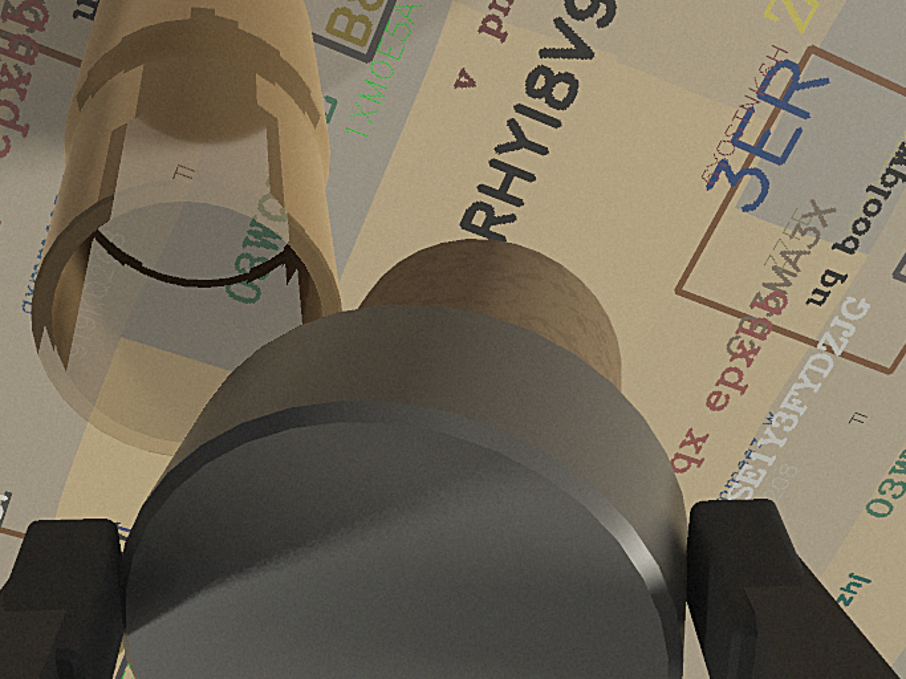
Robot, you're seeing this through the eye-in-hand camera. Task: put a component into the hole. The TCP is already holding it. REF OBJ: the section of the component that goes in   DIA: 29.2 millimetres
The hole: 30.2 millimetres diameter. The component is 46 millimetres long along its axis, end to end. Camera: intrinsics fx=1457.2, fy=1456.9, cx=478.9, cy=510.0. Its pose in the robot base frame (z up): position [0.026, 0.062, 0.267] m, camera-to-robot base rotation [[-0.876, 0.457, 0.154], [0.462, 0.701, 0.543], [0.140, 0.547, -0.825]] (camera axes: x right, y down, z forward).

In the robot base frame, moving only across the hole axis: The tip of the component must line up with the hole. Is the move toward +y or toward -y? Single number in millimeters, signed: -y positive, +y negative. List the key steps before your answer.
Move to the right ≈ -29.9 mm, along [-0.91, 0.42, 0.00]
Move further from the camera ≈ 6.0 mm, along [0.42, 0.91, 0.00]
y: -29.9 × 0.42 + 6.0 × 0.91 = -7.1 mm
Final answer: +7.1

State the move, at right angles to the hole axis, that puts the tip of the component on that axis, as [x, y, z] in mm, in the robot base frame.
[29.7, -7.3, 0.0]

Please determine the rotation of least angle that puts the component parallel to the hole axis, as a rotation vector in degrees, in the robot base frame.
[-8, -14, 0]

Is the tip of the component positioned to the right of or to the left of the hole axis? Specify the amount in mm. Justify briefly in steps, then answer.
Tip at (484, 367), hole at (189, 328)
Gap along the axis ≈ 28.0 mm
Pushed straight in, it lands at (449, 252)
Its miss has a component of 266.2 px to the right
Scale that way ≈ 8.89 px/mm
Offset = 266.2 / 8.89 = 29.9 mm
Final answer: 29.9 mm right

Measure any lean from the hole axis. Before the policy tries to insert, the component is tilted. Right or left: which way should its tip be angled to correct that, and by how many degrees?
Left, 16 degrees

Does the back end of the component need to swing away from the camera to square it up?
Yes

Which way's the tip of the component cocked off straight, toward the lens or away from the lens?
Away

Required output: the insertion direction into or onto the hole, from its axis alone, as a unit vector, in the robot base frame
[0.00, 0.00, -1.00]

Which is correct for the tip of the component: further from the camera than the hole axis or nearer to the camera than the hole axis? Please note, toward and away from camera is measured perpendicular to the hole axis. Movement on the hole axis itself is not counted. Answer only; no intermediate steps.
Nearer

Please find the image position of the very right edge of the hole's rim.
(322, 314)

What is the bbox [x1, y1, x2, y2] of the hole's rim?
[52, 201, 323, 442]

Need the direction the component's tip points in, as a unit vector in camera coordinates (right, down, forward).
[0.15, -0.54, 0.83]

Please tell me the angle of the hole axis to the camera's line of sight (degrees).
26
